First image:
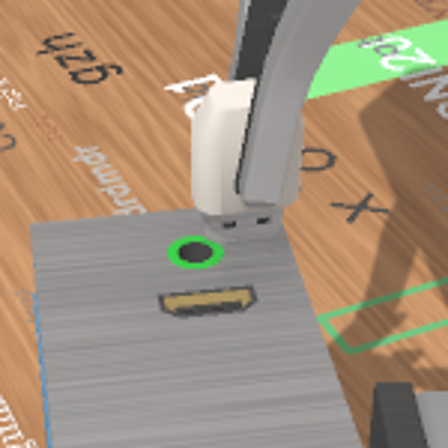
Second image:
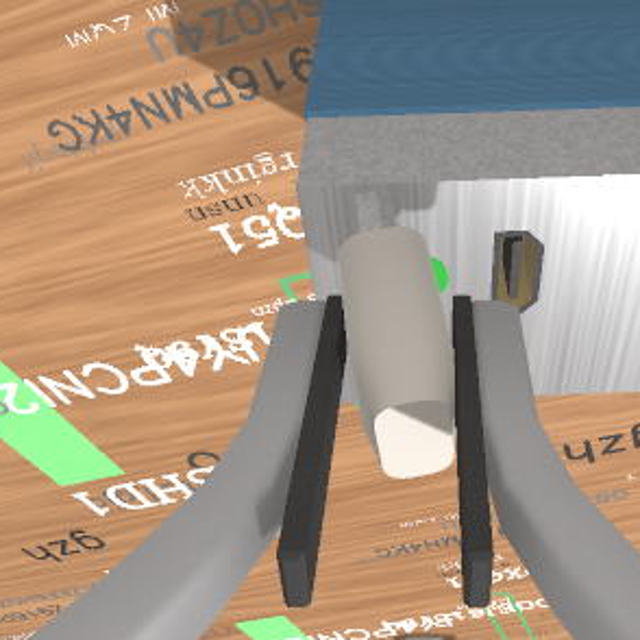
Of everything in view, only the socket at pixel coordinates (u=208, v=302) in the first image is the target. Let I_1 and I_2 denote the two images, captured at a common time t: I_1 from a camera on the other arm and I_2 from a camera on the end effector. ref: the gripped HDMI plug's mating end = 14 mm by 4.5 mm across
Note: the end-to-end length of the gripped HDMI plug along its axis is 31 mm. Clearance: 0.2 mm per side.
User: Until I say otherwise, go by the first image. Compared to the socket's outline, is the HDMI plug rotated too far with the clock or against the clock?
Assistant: against
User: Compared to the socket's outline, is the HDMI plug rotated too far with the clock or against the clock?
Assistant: against
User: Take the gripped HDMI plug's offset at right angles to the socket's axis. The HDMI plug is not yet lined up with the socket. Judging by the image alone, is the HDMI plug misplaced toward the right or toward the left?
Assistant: Toward the right
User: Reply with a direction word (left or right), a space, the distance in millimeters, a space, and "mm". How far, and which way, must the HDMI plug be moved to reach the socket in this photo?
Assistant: left 6 mm
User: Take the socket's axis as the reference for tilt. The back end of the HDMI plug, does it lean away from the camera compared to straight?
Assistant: No
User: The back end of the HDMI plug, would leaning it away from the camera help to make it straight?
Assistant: Yes
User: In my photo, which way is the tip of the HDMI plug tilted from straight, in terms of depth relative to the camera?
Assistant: Away from the camera
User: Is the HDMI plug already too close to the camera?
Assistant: No
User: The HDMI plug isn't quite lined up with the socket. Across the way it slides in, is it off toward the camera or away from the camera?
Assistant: away
